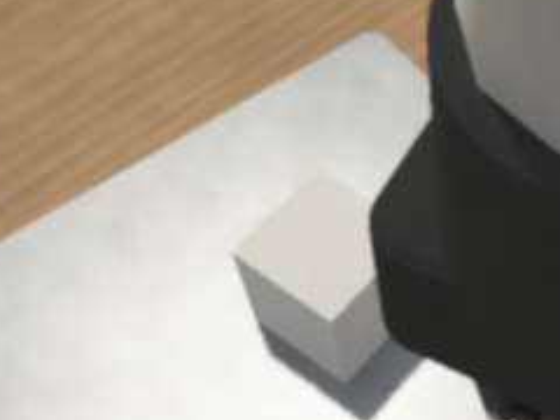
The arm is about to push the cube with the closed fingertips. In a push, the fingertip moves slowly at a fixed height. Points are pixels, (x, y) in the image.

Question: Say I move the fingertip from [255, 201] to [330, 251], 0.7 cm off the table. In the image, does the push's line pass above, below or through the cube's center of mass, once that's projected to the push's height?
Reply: Above it

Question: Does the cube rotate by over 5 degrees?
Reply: Yes
